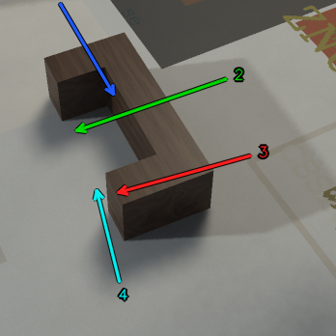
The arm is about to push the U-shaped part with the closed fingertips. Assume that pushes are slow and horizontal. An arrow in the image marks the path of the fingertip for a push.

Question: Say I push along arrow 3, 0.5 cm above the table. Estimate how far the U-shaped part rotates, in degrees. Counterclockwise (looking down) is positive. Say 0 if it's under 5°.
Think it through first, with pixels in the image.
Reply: The push goes from (249, 155) to (118, 192).
In the image, it goes mostly left.
The center of mass is at (134, 127). Projected to the push's height, it's at (134, 138).
The push's line passes below the center of mass.
Pushing left, below the center of mass, turns it clockwise.
Answer: -40
